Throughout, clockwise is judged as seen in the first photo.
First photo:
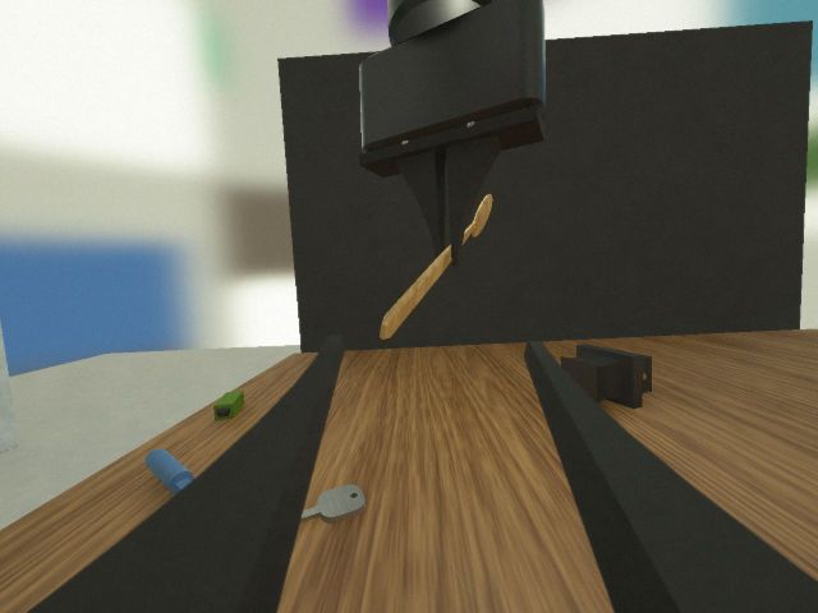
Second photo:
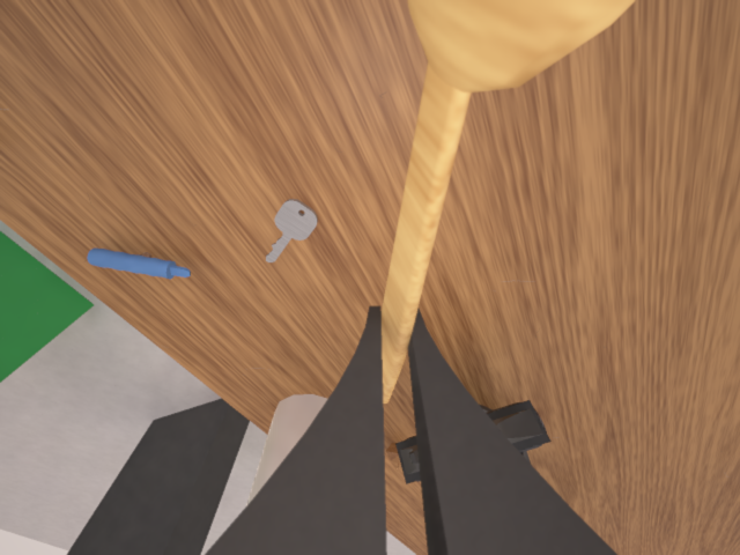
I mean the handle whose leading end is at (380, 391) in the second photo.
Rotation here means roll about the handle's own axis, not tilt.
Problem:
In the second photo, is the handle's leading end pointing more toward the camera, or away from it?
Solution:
Away

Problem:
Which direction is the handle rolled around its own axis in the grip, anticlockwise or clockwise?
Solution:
Clockwise
